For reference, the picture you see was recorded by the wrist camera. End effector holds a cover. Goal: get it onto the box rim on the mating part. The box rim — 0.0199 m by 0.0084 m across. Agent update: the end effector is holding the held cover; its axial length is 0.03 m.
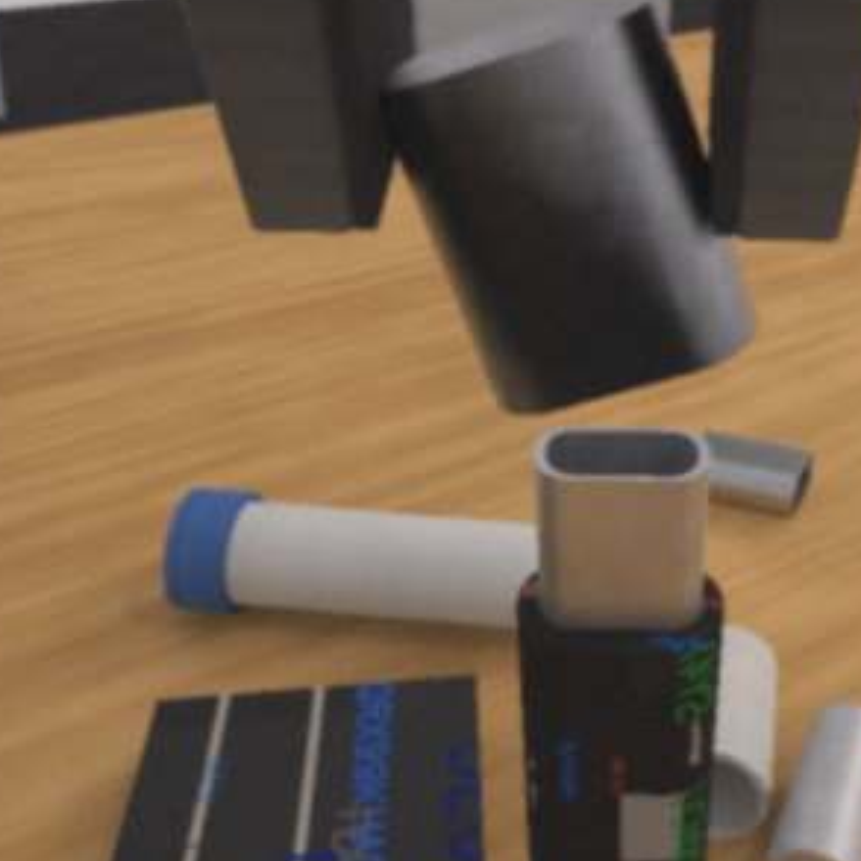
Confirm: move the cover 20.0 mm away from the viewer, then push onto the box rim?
Not yet. Swing the cover's back end 19.0° to the right and 13.6° toward the viewer, pivoting on its leading end. Then make that move, and guide it straight on.
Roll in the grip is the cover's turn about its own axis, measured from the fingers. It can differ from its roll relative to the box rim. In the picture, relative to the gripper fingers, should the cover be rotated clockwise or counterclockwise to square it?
It should be rotated counterclockwise.
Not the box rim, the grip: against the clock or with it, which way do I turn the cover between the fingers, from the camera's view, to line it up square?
against
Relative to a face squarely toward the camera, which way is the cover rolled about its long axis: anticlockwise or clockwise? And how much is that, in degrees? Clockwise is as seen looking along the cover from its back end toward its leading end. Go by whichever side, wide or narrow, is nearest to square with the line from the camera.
11.7° clockwise
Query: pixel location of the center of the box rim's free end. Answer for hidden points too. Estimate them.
(622,452)
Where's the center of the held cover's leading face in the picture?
(628,360)
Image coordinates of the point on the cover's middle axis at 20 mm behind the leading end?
(552,154)
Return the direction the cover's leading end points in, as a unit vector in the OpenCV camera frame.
[0.31, 0.90, 0.31]
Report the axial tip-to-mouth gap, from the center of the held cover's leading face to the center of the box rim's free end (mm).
29.9
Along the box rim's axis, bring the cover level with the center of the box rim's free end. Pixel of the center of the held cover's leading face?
(624,592)
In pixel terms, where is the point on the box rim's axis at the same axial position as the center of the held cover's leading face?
(624,233)
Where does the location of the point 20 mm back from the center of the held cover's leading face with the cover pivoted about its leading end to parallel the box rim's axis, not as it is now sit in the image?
(630,166)
